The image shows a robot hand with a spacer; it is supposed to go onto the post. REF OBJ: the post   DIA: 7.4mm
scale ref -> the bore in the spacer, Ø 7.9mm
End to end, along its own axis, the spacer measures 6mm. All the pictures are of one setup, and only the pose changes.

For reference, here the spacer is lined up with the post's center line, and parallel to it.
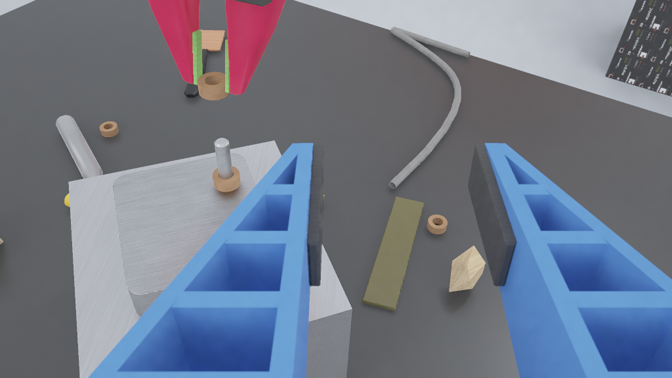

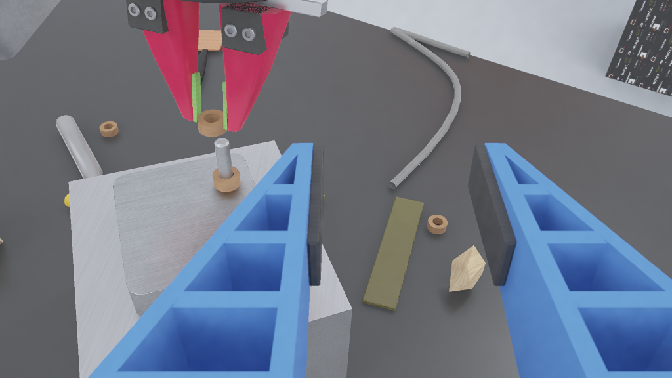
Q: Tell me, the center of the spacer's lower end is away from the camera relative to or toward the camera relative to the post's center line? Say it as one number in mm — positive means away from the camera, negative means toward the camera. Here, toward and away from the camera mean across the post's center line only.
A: 0.9
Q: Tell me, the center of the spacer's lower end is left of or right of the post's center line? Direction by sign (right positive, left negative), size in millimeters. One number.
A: -3.0
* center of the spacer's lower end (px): (213, 128)

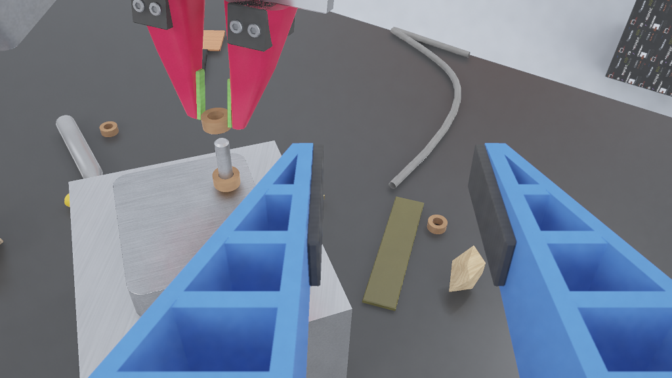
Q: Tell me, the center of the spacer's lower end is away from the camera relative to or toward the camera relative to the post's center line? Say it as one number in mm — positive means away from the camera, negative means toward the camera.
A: -1.1
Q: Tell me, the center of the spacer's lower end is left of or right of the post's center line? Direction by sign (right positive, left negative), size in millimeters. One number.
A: -0.8
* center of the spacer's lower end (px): (217, 126)

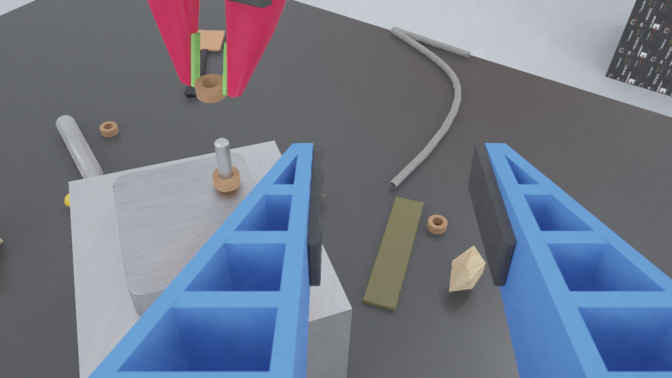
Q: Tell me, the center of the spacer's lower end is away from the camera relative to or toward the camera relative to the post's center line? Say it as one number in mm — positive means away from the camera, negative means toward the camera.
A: -0.1
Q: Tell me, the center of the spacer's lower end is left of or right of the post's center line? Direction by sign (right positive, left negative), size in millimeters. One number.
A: -1.2
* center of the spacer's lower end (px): (212, 94)

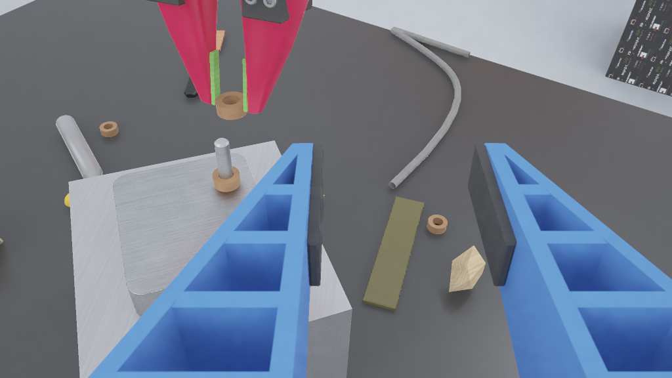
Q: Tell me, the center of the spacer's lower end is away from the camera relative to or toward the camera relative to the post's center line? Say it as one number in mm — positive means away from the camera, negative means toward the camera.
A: -10.1
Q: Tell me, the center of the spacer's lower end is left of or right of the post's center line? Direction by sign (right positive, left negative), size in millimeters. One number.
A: 7.1
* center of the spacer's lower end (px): (232, 111)

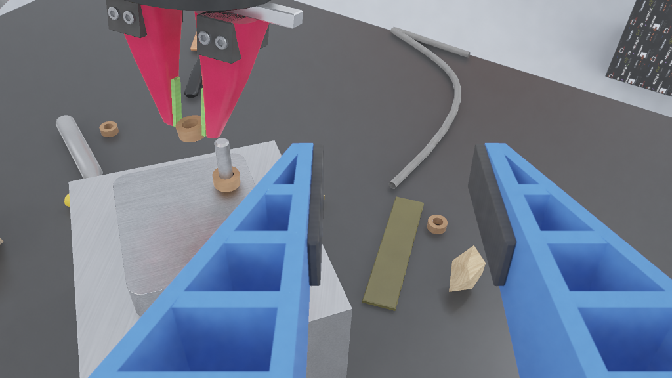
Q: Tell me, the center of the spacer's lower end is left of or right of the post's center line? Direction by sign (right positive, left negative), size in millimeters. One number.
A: -12.8
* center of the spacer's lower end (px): (193, 134)

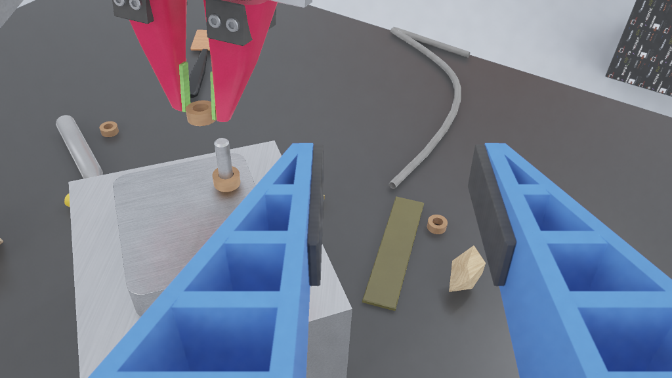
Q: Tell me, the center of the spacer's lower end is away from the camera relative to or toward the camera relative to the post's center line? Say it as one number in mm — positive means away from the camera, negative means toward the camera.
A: 4.3
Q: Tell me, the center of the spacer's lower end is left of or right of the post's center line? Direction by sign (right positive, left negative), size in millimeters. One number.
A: -7.6
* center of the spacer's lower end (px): (202, 119)

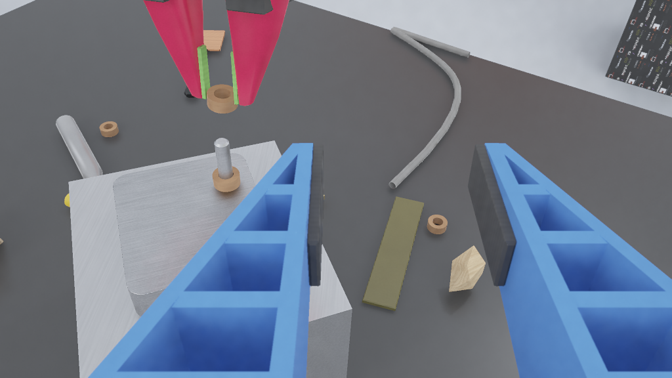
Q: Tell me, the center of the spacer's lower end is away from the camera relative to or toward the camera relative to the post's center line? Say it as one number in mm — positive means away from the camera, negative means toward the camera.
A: -2.3
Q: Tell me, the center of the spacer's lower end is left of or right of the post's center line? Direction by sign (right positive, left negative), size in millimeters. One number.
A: 2.9
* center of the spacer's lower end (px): (222, 104)
